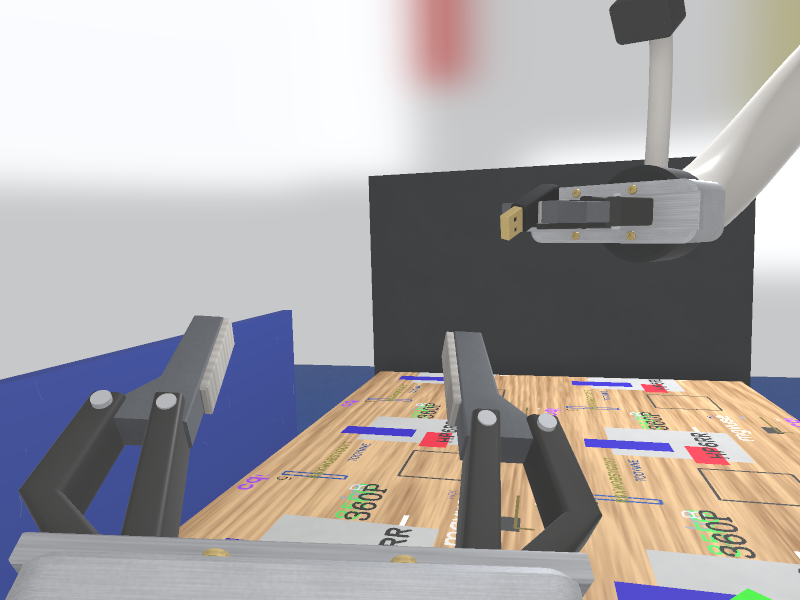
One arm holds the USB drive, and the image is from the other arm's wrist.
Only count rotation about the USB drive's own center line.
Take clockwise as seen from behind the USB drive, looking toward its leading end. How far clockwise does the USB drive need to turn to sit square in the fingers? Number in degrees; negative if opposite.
14

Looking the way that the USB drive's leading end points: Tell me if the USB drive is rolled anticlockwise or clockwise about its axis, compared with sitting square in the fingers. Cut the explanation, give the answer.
anticlockwise

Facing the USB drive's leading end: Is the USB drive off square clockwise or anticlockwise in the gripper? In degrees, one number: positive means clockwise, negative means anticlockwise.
14
